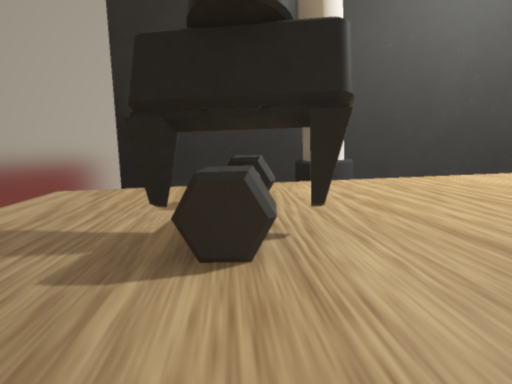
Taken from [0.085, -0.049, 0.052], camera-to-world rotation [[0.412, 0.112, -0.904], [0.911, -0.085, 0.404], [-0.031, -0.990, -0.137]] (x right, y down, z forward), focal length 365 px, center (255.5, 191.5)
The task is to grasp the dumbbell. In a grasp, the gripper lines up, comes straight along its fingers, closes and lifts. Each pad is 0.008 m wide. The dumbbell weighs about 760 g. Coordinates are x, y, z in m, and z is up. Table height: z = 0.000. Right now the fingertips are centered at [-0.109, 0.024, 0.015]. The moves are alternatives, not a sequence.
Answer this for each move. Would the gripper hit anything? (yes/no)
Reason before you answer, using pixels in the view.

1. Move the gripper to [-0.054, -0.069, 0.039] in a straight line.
Path of the gripper's tip: [235, 205] to [26, 189]
Height above the table: 0.015 m to 0.039 m
After 0.042 m, a finger hits the dumbbell at [272, 202].
Answer: yes

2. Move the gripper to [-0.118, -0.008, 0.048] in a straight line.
Path of the gripper's tip: [235, 205] to [171, 150]
Height above the table: 0.015 m to 0.048 m
Nothing is in the way.
Answer: no

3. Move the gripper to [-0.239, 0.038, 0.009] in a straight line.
Path of the gripper's tip: [235, 205] to [198, 190]
Height above the table: 0.015 m to 0.009 m
After 0.079 m, a finger hits the dumbbell at [266, 168].
Answer: yes

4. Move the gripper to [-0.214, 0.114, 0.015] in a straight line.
Path of the gripper's tip: [235, 205] to [284, 179]
Height above the table: 0.015 m to 0.015 m
After 0.084 m, a finger hits the dumbbell at [219, 181].
Answer: yes
